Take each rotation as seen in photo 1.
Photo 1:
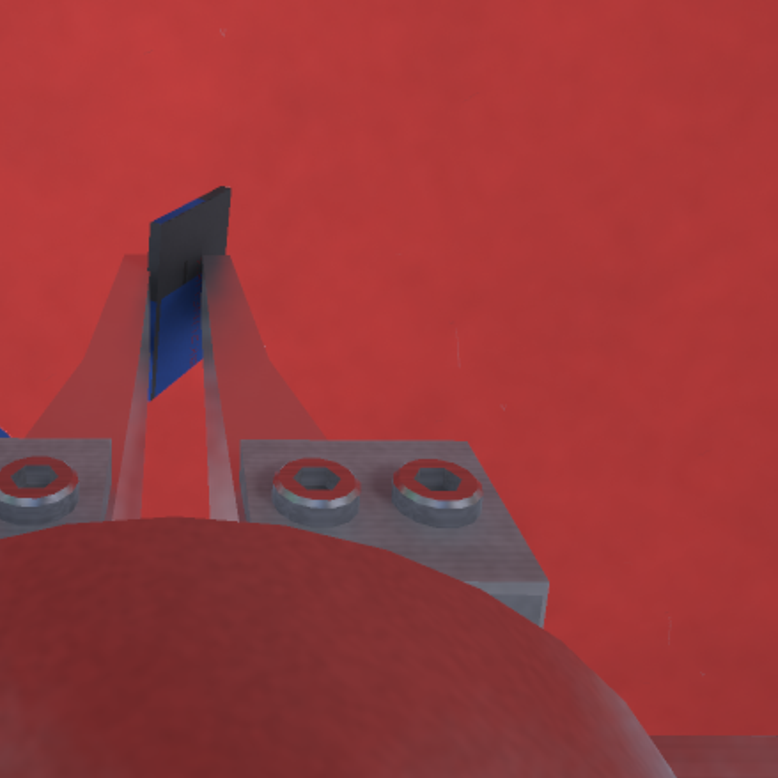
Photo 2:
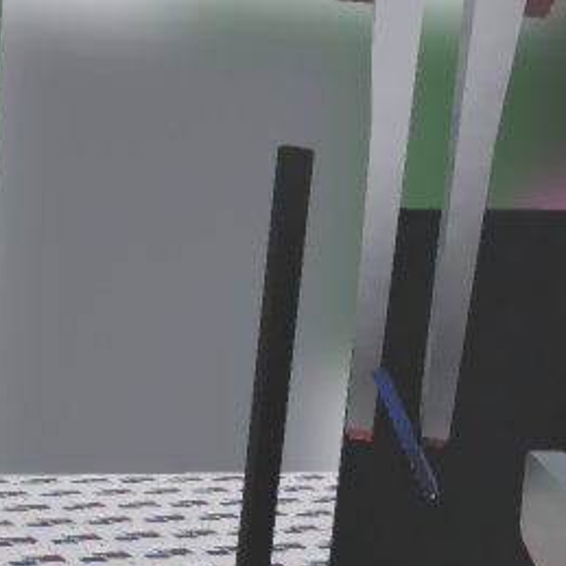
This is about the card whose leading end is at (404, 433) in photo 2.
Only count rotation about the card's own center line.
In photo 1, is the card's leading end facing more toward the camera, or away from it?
away
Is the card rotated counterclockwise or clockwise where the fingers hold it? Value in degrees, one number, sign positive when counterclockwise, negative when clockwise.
-30
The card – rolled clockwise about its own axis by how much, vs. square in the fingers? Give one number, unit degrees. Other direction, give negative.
+30
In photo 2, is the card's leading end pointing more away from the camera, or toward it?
toward
